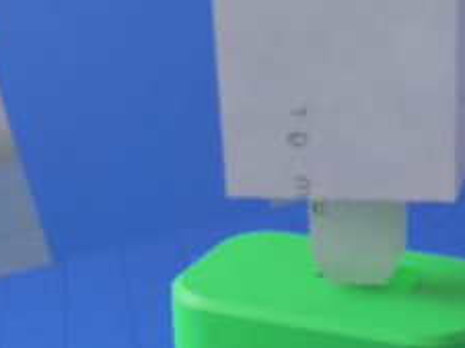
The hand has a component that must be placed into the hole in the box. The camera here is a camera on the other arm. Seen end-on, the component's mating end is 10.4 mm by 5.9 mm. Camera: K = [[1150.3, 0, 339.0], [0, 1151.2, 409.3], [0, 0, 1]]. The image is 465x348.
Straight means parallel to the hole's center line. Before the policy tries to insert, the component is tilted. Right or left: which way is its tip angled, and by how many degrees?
Right, 3.1 degrees
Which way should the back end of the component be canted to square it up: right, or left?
It should be canted right.
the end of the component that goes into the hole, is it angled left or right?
right
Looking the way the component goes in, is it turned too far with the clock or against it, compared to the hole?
Against it
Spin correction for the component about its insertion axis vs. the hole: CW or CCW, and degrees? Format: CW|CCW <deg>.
CW 7.9
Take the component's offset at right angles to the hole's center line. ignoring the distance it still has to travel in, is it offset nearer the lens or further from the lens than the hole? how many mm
nearer the lens, 4.1 mm
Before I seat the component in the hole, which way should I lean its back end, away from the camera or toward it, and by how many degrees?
Toward the camera, by 4.3 degrees.
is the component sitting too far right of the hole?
no
